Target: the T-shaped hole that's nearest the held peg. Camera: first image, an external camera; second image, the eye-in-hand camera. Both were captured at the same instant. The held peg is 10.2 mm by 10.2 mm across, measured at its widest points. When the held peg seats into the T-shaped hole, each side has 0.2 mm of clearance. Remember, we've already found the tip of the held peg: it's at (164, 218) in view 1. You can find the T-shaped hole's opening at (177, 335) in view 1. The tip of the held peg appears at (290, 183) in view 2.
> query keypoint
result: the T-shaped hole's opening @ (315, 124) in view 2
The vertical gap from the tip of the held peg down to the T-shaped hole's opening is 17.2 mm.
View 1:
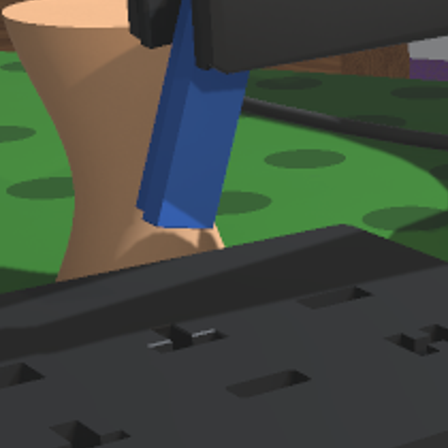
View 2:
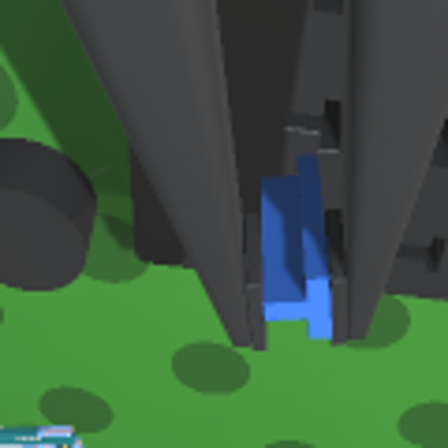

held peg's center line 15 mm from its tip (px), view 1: (186, 120)
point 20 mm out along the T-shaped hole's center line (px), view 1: (170, 205)
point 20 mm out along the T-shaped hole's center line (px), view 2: (307, 200)
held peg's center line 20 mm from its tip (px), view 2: (293, 241)
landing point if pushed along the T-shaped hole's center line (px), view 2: (297, 118)
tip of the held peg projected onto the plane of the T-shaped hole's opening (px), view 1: (170, 328)
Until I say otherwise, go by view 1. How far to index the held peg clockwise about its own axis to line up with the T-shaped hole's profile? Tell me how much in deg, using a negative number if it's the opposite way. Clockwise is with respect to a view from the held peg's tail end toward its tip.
9
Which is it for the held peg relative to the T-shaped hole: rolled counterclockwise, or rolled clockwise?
counterclockwise
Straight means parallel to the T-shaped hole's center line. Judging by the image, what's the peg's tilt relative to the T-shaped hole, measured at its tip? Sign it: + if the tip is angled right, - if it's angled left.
-15°
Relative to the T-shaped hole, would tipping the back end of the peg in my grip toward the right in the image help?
No
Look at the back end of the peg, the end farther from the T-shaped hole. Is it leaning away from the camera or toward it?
Away
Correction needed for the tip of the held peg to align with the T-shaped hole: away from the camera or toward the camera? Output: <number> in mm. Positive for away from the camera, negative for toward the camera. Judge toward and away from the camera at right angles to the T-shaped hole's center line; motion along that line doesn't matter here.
-3.4
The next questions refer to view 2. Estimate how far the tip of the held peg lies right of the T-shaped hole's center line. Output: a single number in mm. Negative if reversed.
-3.5
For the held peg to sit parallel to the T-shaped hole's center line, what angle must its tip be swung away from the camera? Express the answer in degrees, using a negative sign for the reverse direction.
-15
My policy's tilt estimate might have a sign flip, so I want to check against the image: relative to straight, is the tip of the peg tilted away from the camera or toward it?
The tip is tilted away from the camera.
